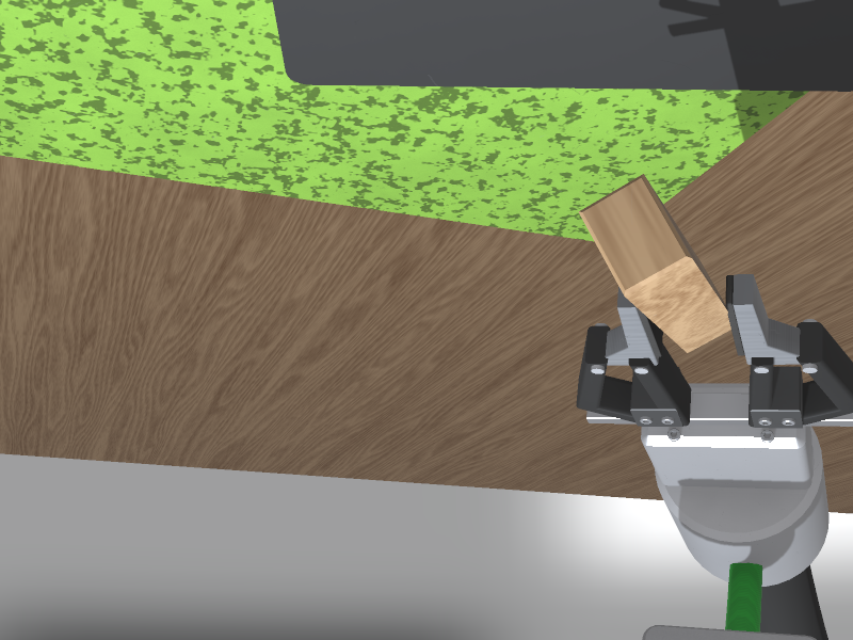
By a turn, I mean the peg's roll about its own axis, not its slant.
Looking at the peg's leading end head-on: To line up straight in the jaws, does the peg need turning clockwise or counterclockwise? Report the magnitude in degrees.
clockwise, 28 deg

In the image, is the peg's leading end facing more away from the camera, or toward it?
toward
